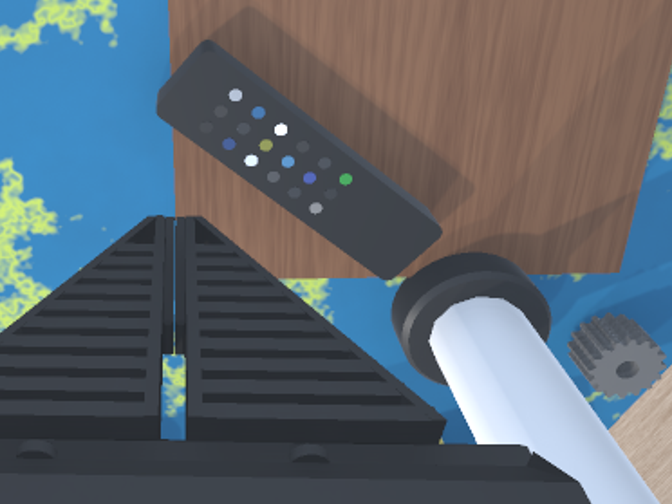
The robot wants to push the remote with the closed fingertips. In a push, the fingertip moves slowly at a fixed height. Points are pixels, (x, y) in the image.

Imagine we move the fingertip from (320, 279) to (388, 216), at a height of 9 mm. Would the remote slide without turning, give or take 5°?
No
